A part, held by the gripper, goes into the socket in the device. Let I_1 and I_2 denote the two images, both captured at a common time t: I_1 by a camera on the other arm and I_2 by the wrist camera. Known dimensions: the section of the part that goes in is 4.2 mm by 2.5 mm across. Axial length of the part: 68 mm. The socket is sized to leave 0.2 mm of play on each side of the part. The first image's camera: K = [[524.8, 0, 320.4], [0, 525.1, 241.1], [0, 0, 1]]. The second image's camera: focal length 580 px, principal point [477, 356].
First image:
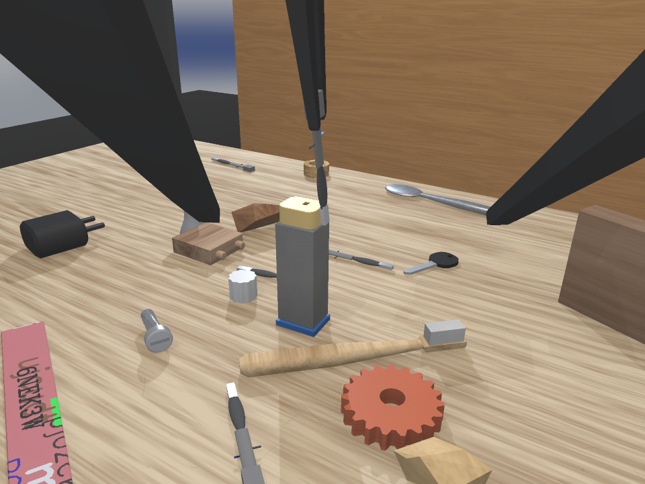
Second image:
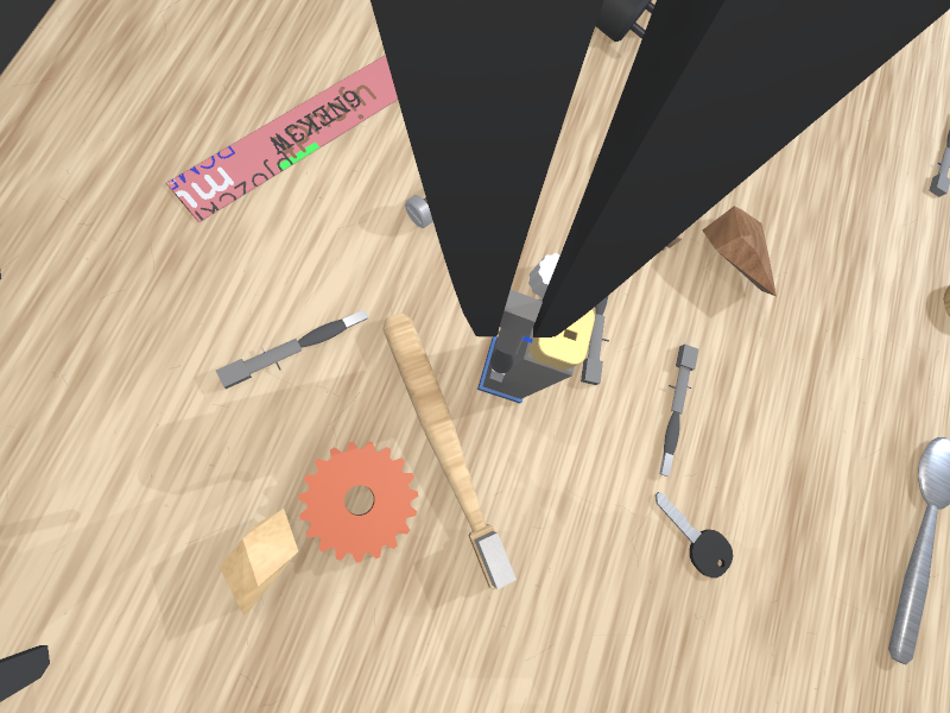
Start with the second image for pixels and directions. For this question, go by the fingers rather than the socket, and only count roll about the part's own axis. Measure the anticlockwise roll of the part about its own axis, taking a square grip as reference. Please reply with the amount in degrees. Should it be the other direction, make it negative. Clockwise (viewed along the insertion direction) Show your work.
Across its tip, its midline runs from [490, 374] to [502, 379]
Square in the fingers, that would run from [490, 377] to [503, 377]
So it's rolled about 21° clockwise
Answer: -21

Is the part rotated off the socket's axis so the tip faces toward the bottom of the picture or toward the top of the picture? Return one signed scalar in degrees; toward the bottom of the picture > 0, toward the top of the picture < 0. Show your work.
Tip at [496, 377]
50 mm back along its center line: [512, 330]
If it were straight, that would be at [548, 343]
The difference has a component of 11.3 px toward the top of the picture
At about 3.85 px/mm, that's 11.3 / 3.85 = 2.9 mm
Its back end leans asin(2.9 / 50) = 3° that way, so its tip points toward the bottom of the picture
Answer: +3

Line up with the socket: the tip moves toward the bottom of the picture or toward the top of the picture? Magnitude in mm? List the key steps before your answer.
Tip at [496, 377], socket at [570, 334]
Gap along the axis ≈ 1.0 mm
Pushed straight in, it lands at [496, 377]
Its miss has a component of 46.7 px toward the bottom of the picture
Scale that way ≈ 2.84 px/mm
Offset = 46.7 / 2.84 = 16.4 mm
Answer: 16.4 mm up

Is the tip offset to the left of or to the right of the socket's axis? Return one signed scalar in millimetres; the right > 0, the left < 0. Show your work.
Tip at [496, 377], socket at [570, 334]
Gap along the axis ≈ 1.0 mm
Pushed straight in, it lands at [496, 377]
Its miss has a component of 75.6 px to the left
Scale that way ≈ 2.76 px/mm
Offset = 75.6 / 2.76 = 27.4 mm
Answer: -27.4

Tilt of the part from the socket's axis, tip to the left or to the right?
right

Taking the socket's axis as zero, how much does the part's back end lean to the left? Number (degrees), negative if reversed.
+10

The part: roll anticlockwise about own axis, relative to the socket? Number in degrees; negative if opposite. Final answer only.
-5
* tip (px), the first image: [325, 223]
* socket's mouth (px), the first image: [306, 203]
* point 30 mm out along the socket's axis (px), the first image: [305, 151]
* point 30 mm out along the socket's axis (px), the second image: [608, 310]
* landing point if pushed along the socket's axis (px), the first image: [325, 225]
